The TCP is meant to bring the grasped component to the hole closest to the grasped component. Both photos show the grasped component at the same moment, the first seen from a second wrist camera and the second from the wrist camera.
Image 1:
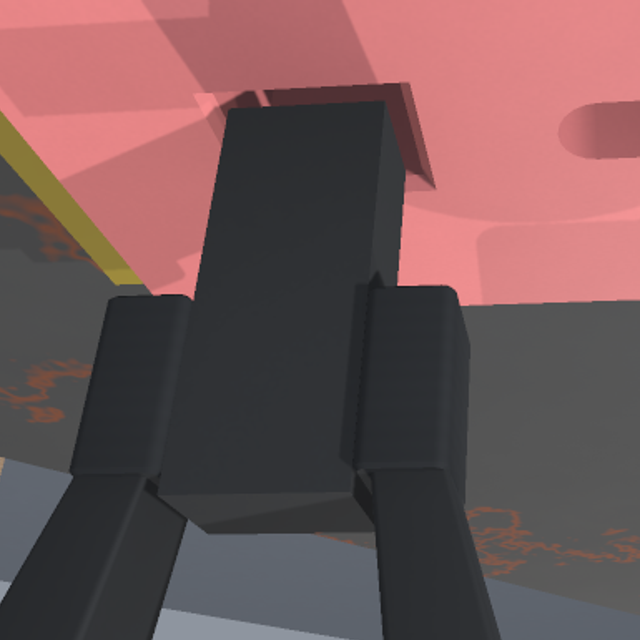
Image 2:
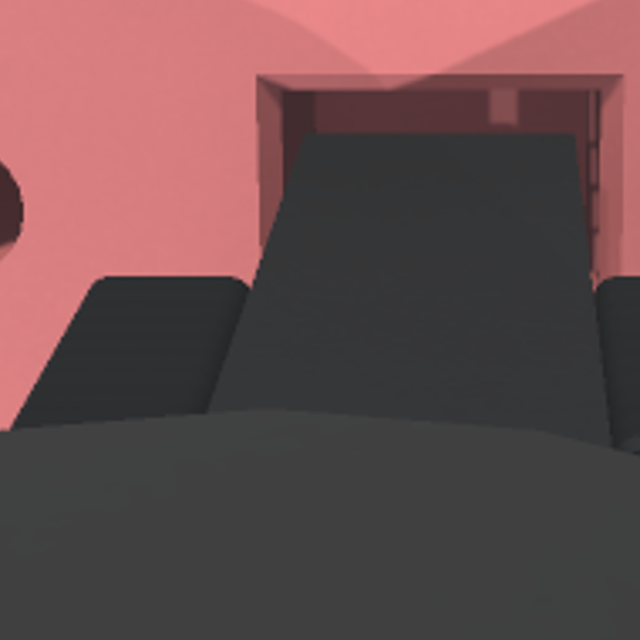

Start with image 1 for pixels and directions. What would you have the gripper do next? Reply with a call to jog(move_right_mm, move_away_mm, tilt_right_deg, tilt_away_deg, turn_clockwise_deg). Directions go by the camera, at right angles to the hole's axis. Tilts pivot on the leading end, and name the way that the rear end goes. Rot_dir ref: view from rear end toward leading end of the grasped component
jog(0.3, 0.9, 0, 0, 0)
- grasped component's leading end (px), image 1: x=321, y=141
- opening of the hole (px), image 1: x=322, y=145
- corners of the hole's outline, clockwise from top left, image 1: x=210, y=102, x=398, y=92, x=423, y=183, x=257, y=191
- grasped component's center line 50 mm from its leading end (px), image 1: x=277, y=489
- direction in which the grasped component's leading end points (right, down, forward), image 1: [0.01, -0.90, 0.43]
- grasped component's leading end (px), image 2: x=440, y=221
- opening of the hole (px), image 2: x=440, y=209
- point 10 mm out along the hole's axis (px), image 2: x=436, y=256
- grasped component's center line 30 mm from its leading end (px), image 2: x=423, y=392
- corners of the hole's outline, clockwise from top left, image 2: x=278, y=95, x=602, y=95, x=599, y=320, x=283, y=320
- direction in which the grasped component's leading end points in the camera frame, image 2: [0.00, -0.20, 0.98]
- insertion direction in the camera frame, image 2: [0.00, -0.20, 0.98]
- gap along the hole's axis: 0.2 mm
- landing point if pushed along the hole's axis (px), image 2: x=440, y=221
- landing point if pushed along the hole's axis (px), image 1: x=321, y=140
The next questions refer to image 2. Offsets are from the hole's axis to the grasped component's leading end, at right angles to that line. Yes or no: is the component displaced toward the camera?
No
